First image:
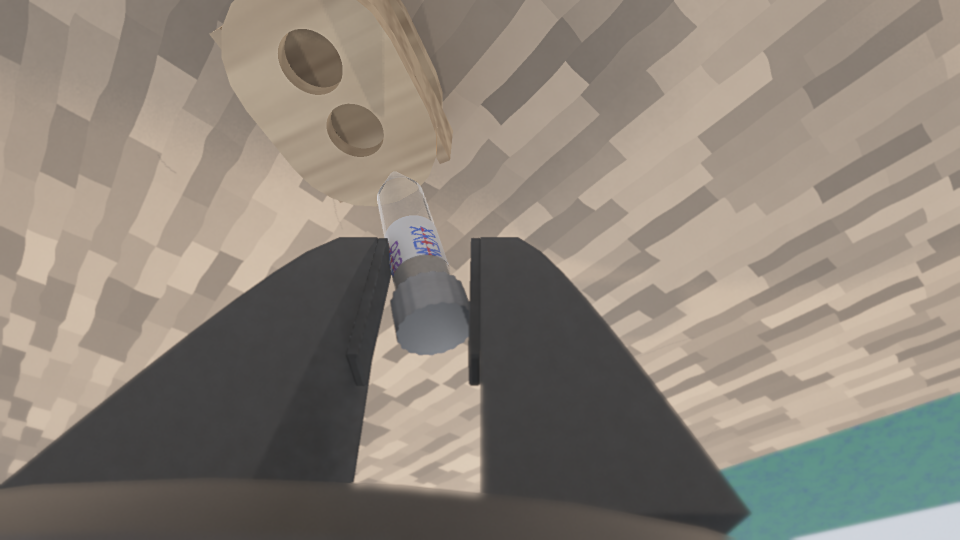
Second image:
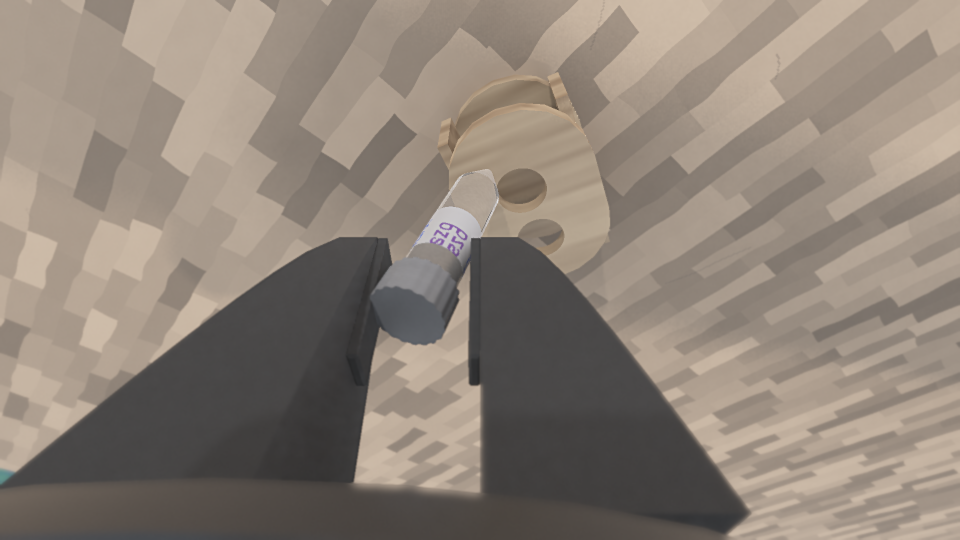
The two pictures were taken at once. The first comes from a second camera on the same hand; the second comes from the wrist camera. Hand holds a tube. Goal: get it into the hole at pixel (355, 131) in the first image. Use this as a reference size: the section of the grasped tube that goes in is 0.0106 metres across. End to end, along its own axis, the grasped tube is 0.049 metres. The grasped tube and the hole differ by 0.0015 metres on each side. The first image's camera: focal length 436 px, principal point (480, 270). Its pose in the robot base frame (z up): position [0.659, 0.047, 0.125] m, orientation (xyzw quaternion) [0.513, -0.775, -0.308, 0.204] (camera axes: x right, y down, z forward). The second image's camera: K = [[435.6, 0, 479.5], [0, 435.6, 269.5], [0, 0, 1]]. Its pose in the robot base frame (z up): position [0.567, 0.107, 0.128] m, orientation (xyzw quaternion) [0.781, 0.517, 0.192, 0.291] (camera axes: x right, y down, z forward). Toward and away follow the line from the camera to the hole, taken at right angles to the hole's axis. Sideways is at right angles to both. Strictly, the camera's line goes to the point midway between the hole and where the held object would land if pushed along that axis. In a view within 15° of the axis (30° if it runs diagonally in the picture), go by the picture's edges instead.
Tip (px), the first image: (394, 176)
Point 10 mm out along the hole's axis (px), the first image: (346, 151)
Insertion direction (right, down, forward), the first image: [0.00, -0.69, 0.73]
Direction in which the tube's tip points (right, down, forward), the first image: [-0.27, -0.66, 0.70]
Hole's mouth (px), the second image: (521, 191)
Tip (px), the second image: (487, 174)
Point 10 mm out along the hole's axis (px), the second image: (524, 212)
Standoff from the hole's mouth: 6.2 mm
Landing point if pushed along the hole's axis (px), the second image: (486, 162)
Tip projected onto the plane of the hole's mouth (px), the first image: (398, 163)

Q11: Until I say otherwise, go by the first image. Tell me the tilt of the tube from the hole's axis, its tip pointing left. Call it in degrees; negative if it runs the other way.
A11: 14

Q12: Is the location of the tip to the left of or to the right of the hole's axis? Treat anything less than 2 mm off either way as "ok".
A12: Right

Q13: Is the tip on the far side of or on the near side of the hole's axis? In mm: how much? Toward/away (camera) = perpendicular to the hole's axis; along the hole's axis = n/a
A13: Far side, 3.6 mm
